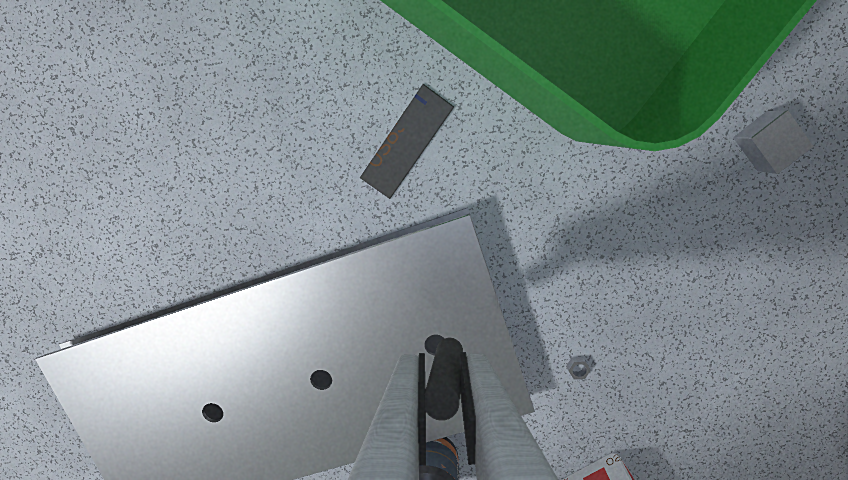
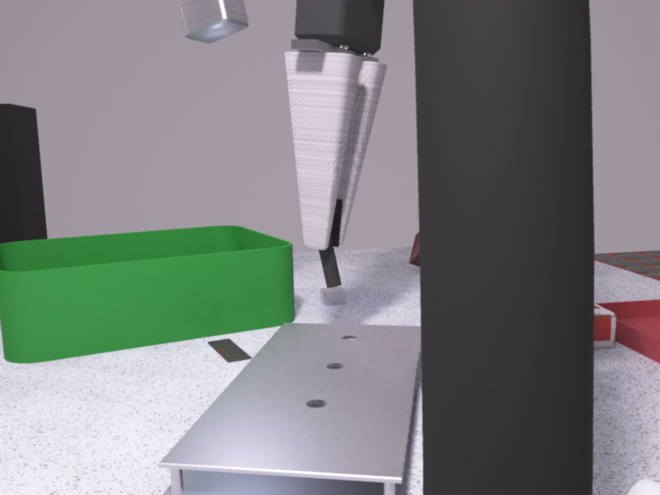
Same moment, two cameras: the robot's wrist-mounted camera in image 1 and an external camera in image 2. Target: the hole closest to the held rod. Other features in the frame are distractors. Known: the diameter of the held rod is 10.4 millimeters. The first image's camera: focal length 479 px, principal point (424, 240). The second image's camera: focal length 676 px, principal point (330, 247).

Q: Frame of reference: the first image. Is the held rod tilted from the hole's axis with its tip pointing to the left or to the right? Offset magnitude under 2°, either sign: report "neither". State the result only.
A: right
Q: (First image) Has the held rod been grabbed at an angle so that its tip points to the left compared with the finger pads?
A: no
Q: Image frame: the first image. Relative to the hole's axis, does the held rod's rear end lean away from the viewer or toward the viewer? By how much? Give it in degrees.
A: toward, 10°
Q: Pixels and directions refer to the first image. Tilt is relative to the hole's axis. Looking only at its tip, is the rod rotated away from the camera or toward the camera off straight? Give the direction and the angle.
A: Away from the camera, 10°
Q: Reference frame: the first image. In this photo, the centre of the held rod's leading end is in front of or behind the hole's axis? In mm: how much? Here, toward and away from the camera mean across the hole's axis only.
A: in front, 14.1 mm
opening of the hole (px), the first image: (435, 345)
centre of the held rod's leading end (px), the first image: (449, 350)
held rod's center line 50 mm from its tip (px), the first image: (441, 399)
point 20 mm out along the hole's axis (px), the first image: (435, 366)
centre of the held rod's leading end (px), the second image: (334, 285)
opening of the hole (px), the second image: (349, 337)
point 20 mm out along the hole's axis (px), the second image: (349, 309)
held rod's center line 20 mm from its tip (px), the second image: (328, 257)
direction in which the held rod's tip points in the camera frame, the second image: [0.21, 0.97, 0.12]
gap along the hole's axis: 33.7 mm
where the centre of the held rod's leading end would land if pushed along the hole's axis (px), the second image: (335, 333)
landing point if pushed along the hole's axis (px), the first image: (448, 317)
